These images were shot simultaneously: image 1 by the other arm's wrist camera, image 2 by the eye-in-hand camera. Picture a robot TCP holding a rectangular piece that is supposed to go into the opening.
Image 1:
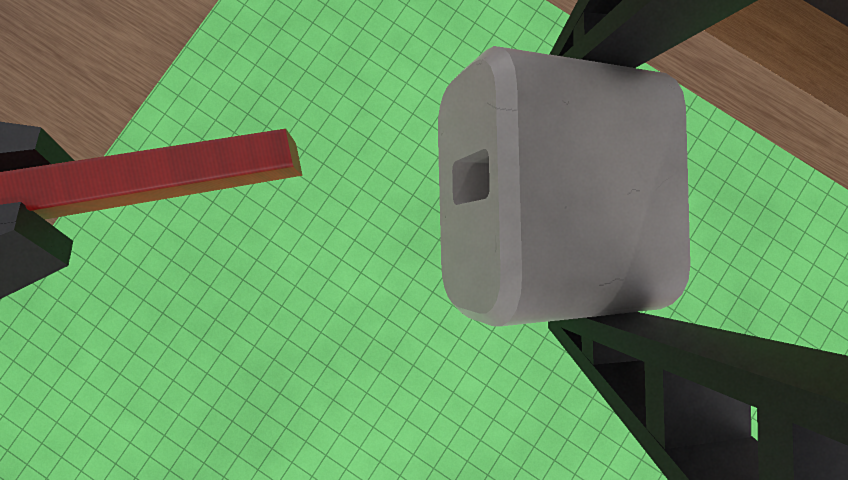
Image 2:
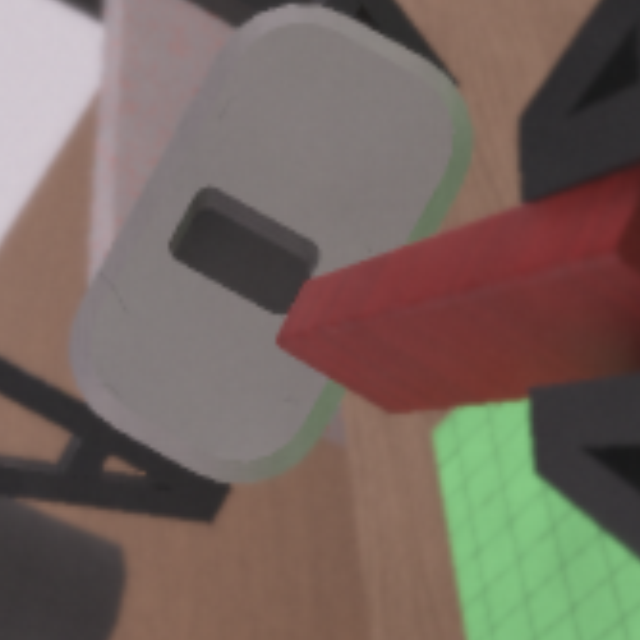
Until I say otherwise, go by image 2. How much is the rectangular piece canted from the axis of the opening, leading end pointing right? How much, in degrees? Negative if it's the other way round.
-16
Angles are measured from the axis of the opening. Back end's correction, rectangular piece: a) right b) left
b
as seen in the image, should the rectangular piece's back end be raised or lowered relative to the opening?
it should be lowered.
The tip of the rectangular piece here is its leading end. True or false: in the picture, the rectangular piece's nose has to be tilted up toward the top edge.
True
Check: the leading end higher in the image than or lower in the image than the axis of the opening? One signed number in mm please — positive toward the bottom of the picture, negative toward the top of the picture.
9.8
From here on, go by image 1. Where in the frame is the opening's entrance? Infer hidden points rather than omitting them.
(469, 178)
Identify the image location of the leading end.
(294, 153)
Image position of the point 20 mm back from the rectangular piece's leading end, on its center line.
(165, 174)
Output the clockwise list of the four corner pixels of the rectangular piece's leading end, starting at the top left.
(285, 127), (296, 143), (302, 176), (293, 166)
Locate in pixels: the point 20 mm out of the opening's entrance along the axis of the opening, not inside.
(345, 174)
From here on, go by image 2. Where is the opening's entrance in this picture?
(244, 250)
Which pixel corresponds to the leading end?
(352, 347)
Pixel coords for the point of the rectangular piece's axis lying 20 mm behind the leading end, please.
(467, 321)
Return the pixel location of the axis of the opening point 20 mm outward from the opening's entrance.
(252, 226)
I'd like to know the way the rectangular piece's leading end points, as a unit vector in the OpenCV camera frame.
[-0.23, 0.01, 0.97]
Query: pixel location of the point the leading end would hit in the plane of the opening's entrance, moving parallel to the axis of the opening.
(324, 358)
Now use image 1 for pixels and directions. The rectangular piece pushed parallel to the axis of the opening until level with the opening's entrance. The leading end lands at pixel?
(441, 160)
